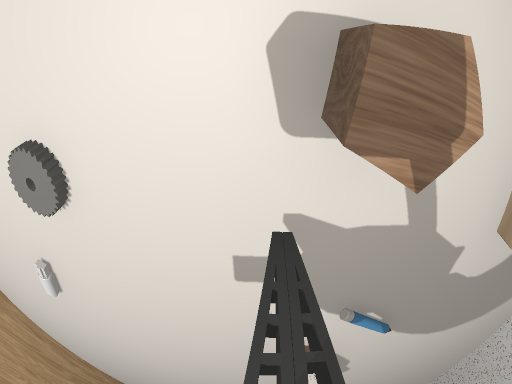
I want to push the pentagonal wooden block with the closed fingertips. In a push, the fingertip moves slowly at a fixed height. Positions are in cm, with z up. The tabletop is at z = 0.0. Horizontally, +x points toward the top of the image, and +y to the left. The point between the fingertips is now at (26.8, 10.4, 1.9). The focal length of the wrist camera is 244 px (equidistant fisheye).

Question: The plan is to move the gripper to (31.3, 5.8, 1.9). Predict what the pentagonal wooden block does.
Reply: It slides, and turns counterclockwise by about 25° (seen from above).
